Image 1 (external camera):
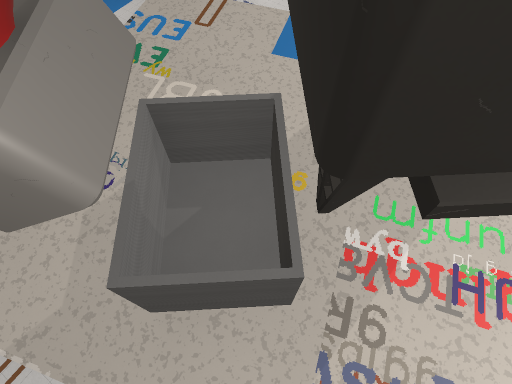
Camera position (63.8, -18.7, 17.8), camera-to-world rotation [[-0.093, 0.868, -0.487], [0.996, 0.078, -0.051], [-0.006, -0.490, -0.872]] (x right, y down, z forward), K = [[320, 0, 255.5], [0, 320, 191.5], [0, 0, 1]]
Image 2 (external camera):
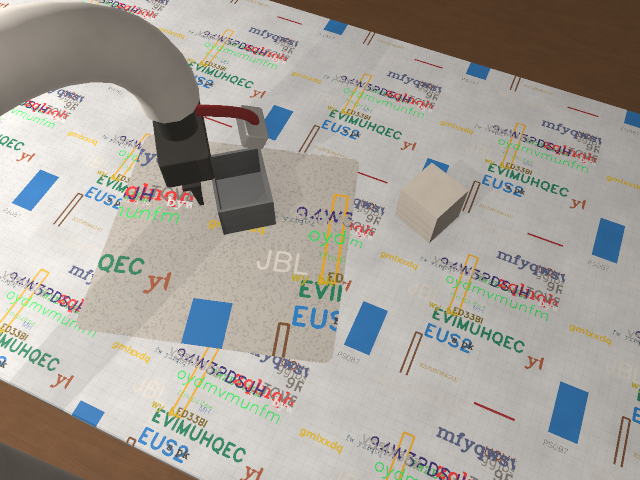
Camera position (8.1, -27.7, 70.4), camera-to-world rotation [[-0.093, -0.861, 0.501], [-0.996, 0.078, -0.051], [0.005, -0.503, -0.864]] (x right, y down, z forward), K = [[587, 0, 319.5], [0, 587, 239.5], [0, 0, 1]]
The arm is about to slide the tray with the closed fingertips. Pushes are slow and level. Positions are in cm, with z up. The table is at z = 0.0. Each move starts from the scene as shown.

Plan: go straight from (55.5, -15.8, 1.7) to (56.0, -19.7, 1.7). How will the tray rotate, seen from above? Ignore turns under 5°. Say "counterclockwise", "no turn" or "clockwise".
no turn

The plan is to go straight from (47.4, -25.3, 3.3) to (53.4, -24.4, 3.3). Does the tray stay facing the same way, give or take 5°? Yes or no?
No
